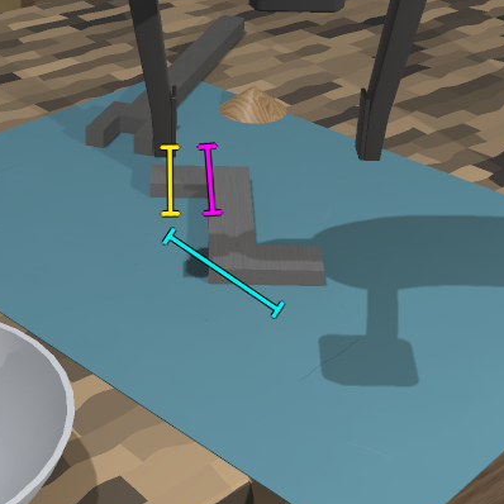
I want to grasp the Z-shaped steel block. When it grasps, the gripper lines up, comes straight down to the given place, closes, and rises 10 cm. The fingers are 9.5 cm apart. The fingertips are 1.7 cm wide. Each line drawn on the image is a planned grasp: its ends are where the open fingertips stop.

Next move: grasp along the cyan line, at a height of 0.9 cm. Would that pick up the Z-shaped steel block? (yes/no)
no
